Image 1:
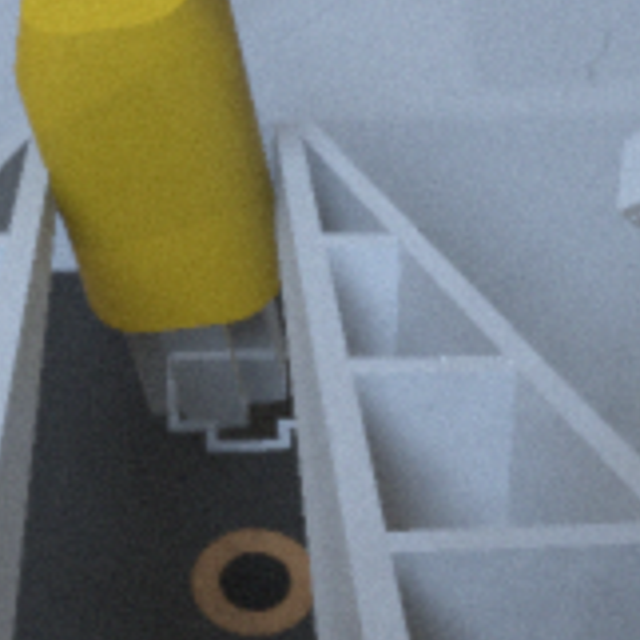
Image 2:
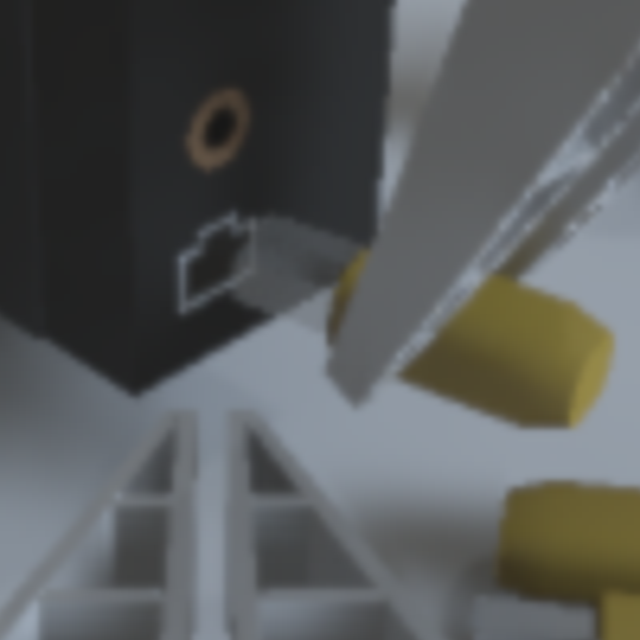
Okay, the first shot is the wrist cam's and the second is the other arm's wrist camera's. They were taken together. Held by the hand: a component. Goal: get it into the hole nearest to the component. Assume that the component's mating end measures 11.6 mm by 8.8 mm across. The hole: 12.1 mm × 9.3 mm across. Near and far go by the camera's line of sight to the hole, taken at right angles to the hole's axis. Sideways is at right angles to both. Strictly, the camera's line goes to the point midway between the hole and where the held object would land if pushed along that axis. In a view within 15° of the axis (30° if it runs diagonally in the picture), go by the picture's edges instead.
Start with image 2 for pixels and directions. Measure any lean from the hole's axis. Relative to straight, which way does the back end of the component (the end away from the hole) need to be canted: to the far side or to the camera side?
Camera side
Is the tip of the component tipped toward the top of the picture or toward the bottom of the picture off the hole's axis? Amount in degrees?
7° down
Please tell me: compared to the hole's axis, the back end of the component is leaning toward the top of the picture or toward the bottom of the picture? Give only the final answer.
Up
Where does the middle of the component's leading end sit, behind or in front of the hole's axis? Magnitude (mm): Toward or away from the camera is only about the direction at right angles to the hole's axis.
0.2 mm behind
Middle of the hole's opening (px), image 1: (245, 389)
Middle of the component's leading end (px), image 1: (219, 378)
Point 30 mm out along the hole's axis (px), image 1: (255, 157)
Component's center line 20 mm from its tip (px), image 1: (176, 228)
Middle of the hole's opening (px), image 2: (216, 265)
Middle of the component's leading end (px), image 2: (258, 257)
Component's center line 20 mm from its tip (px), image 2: (393, 307)
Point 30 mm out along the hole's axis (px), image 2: (392, 364)
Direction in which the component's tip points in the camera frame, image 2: [-0.82, -0.28, 0.49]
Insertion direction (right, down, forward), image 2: [-0.70, -0.35, 0.62]
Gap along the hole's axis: 5.0 mm
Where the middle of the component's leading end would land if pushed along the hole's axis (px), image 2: (230, 242)
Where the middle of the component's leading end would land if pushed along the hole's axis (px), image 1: (218, 413)
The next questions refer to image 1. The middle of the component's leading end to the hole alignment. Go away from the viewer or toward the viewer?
Away
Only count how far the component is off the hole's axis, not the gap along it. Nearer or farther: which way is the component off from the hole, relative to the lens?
Nearer
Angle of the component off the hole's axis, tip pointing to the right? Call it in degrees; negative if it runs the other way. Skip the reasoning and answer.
11
